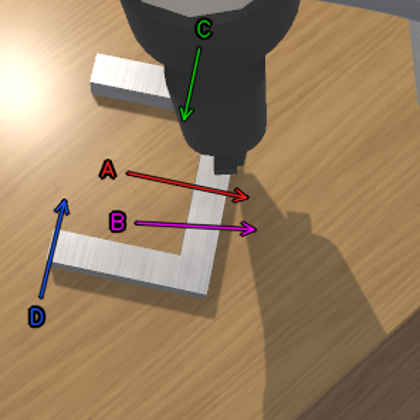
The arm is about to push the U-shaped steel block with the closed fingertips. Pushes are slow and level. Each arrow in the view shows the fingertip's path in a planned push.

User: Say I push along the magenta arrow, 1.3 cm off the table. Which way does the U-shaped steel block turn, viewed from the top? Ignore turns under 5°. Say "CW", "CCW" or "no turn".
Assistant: CCW
